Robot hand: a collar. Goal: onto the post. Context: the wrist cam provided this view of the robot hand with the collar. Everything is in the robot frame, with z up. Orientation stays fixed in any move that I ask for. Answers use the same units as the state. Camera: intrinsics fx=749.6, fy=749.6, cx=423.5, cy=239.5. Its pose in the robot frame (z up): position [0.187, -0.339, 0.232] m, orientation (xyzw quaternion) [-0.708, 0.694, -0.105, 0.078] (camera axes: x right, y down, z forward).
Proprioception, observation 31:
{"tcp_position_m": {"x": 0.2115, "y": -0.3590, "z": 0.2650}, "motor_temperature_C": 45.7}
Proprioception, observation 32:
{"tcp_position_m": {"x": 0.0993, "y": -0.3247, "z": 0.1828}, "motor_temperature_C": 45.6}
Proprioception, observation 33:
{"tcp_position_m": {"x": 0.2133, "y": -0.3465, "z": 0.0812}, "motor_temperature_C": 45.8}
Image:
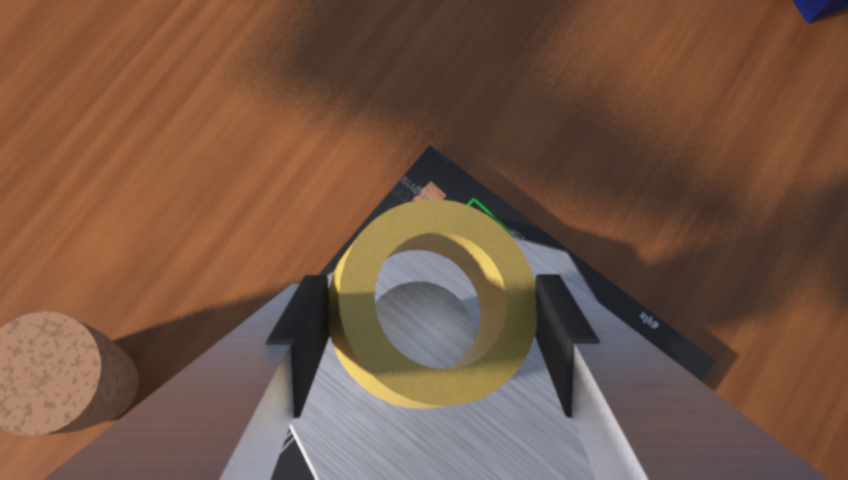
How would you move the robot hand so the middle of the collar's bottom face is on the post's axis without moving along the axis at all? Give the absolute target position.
{"x": 0.2101, "y": -0.3467, "z": 0.0812}
